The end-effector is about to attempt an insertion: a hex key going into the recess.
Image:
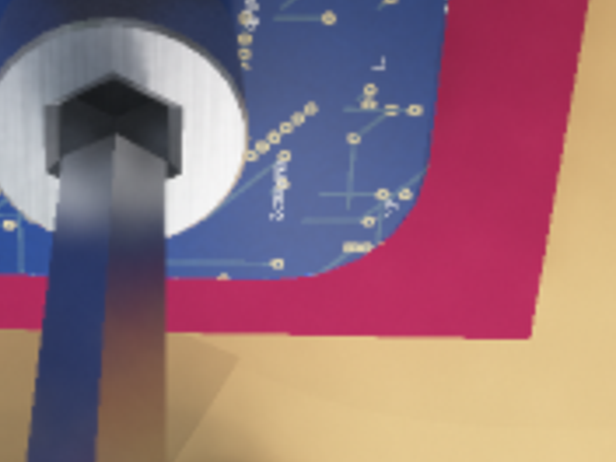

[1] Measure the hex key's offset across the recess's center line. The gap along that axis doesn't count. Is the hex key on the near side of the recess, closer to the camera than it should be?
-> No

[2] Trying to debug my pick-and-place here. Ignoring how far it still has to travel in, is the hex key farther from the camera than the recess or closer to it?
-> Farther
